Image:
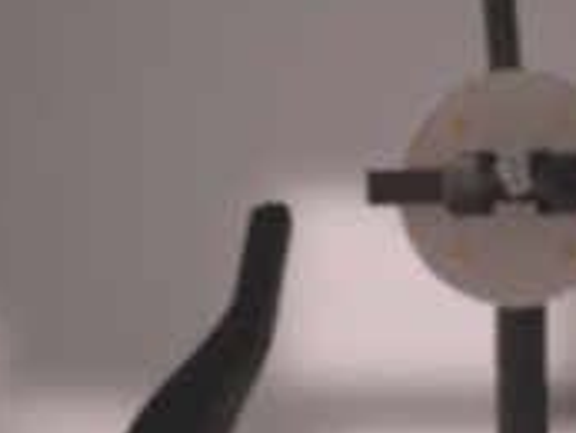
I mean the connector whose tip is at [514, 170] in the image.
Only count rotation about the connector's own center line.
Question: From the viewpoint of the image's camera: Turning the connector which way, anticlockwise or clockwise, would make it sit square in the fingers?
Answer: clockwise

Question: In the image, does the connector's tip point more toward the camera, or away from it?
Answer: toward

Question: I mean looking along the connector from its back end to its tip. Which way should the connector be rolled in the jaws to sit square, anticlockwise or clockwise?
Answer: anticlockwise

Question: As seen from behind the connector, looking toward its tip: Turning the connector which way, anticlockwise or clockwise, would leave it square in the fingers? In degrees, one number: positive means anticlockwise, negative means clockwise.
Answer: 12.0

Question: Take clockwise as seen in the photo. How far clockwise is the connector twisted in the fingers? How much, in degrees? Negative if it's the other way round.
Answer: -12.0
